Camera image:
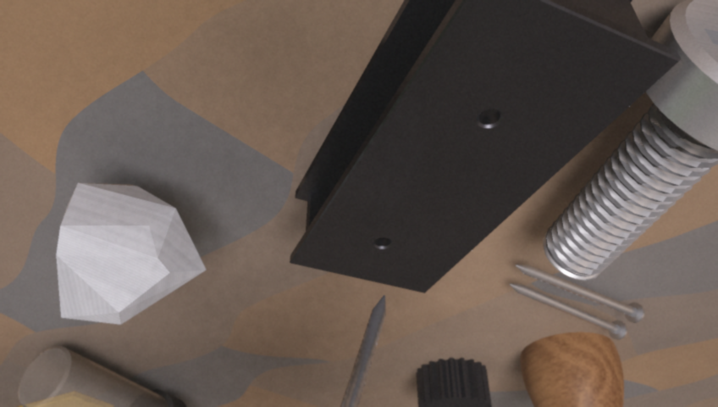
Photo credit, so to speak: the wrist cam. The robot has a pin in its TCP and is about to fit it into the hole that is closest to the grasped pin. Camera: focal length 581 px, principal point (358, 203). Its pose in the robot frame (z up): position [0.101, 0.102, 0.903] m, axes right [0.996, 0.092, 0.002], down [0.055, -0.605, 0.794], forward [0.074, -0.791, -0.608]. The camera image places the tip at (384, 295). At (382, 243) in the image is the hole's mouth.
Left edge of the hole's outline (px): (374, 243)
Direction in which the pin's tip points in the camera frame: [0.27, -0.64, 0.71]
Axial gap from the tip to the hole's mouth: 14.6 mm
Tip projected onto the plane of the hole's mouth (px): (382, 248)
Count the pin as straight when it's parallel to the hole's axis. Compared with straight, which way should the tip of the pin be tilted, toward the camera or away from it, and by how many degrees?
Toward the camera, 11°
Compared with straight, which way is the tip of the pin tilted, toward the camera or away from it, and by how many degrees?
Away from the camera, 11°
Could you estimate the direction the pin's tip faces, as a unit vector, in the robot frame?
[0.29, -0.15, -0.95]
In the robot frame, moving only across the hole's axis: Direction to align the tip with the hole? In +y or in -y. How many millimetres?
+y, 2.6 mm
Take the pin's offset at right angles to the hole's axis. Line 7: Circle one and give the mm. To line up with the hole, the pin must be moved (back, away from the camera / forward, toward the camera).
Forward, toward the camera, 2.6 mm
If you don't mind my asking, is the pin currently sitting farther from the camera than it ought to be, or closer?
farther
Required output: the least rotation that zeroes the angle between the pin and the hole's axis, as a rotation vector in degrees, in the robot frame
[9, 17, 0]
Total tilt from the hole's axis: 19°
